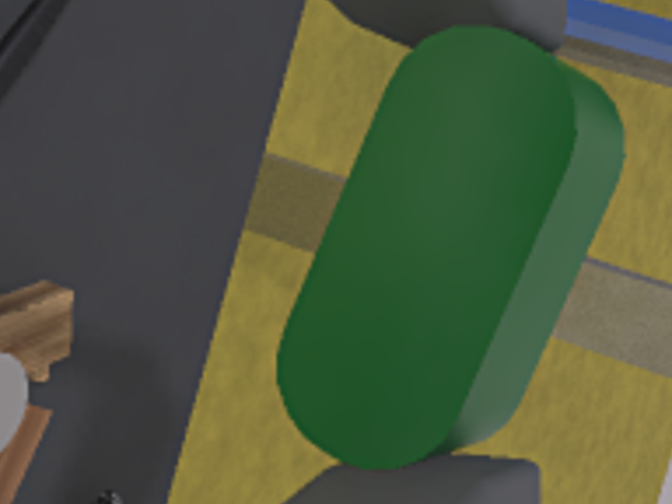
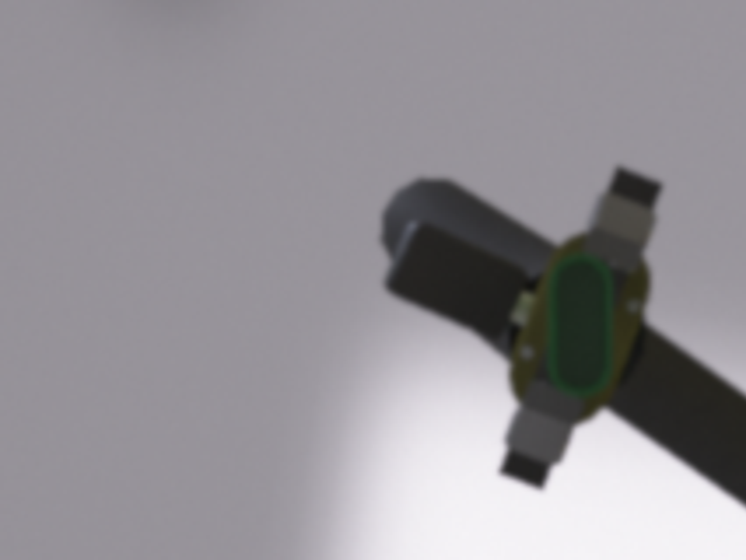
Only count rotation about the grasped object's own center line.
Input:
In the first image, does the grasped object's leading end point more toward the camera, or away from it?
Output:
away
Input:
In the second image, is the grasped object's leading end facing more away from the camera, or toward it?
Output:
toward
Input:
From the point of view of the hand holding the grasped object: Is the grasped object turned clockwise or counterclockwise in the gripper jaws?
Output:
clockwise
